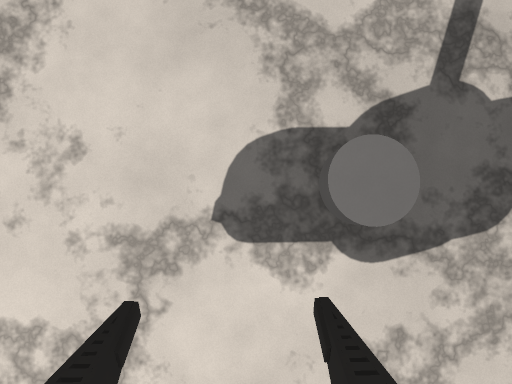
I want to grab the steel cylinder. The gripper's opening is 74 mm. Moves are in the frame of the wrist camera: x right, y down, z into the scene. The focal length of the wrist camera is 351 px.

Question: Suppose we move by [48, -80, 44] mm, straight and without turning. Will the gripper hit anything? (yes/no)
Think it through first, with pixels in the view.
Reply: Path of the gripper's tip: [227, 306] to [319, 136]
Height above the table: 56 mm to 17 mm
After 80 mm, a finger hits the steel cylinder at [381, 172].
Answer: yes

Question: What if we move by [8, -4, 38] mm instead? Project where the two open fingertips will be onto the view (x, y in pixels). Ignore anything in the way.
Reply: [179, 276] and [317, 273]

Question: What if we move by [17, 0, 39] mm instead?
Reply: [195, 284] and [333, 281]

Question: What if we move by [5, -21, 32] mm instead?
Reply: [170, 247] and [313, 245]

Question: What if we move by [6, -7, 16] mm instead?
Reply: [163, 281] and [320, 278]
